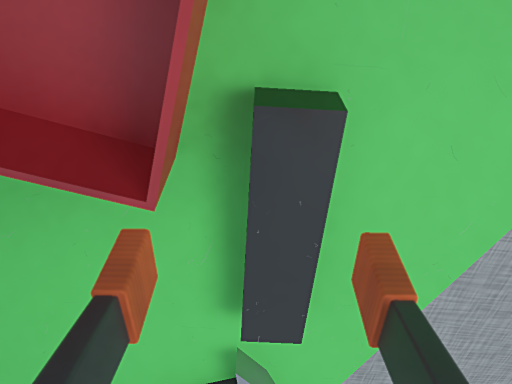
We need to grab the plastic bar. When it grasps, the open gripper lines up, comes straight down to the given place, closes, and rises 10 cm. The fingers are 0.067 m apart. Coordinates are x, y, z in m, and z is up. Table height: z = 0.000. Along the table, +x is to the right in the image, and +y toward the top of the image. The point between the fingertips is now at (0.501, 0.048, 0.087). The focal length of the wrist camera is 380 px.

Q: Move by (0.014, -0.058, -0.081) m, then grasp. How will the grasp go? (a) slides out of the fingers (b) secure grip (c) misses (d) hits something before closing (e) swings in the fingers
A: b

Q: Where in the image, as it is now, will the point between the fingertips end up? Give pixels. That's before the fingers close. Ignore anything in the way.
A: (280, 234)
